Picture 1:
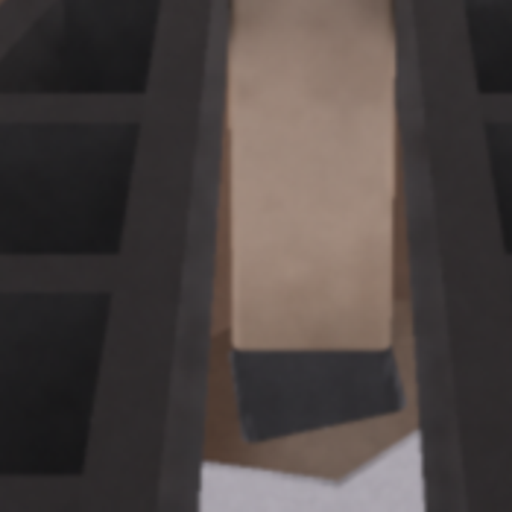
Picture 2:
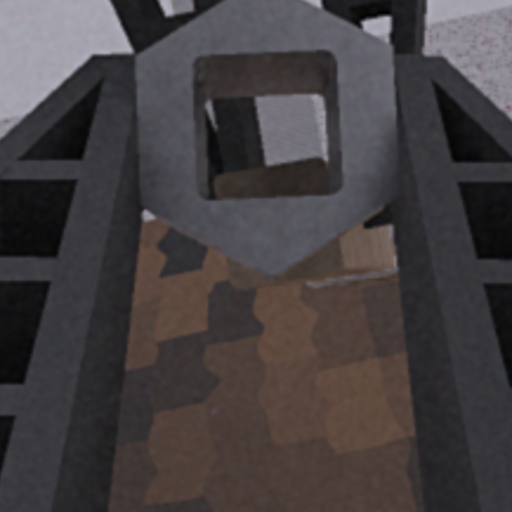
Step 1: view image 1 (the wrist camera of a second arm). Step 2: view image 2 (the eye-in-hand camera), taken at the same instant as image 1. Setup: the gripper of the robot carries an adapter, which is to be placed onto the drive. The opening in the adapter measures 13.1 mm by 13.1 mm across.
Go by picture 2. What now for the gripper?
Swing the adapter's tail end 9 degrees to the left, pivoting on its leading end. Twist it 7 degrees anticlockwise, as seen from its tail end. Shift the adapter 0.9 mm to the right and 7.2 mm toward the bottom of the picture. Then push it straight on.

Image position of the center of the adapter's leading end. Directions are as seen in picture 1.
[315, 378]

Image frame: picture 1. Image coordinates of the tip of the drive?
[312, 304]

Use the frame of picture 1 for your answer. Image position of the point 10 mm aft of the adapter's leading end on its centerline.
[335, 482]

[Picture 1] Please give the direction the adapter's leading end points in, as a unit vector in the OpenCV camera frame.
[-0.16, -0.94, -0.30]

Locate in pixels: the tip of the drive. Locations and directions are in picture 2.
[278, 222]

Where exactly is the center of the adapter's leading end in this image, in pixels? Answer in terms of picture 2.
[267, 156]

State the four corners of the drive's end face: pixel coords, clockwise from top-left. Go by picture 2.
[212, 175], [325, 155], [345, 271], [231, 290]

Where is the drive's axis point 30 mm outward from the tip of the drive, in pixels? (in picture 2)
[230, 217]

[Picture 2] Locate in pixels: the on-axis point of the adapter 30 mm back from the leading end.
[267, 129]

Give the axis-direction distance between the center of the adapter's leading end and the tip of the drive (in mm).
2.0 mm

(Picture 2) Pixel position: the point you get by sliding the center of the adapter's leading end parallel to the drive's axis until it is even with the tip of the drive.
[269, 157]

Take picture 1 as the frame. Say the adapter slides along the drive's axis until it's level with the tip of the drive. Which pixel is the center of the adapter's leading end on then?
[315, 356]
